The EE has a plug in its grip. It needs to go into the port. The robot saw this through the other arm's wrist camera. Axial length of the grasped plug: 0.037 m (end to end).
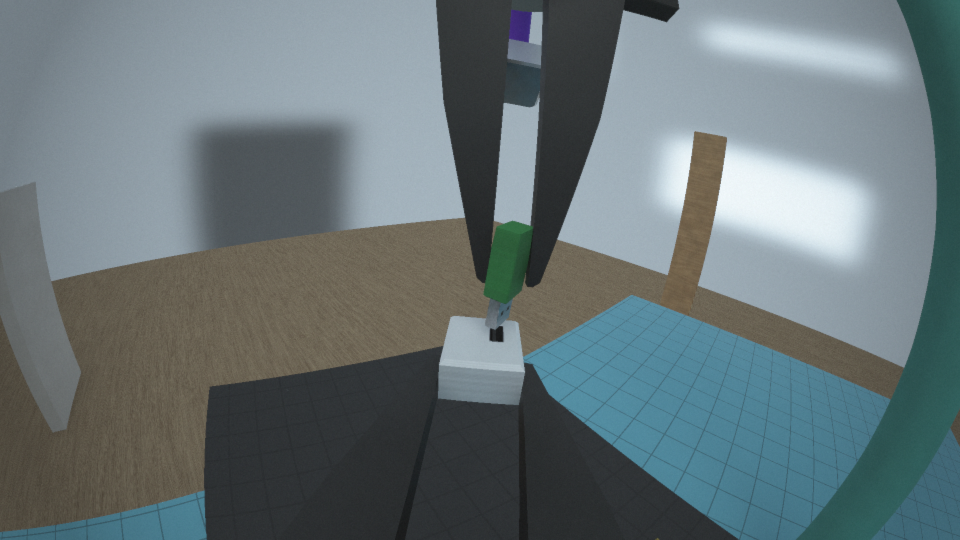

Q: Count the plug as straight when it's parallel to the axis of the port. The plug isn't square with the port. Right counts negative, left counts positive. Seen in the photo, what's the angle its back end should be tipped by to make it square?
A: 5°
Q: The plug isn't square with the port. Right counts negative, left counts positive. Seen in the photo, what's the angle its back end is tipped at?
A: -5°
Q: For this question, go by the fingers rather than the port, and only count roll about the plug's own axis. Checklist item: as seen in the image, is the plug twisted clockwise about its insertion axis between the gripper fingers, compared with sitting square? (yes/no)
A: Yes
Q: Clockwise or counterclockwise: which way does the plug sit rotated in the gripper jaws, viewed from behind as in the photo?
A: Clockwise
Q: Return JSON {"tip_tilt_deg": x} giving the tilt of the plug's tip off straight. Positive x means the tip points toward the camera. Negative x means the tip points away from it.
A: {"tip_tilt_deg": -3}
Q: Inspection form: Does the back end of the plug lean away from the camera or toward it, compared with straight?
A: The back end leans 3° toward the camera.
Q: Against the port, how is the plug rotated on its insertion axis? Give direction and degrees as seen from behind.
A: Clockwise 26°
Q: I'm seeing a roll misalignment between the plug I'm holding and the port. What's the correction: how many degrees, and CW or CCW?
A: 26° CCW
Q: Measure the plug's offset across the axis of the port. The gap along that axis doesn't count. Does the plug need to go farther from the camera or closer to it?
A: Closer to the camera, by 2.0 mm.
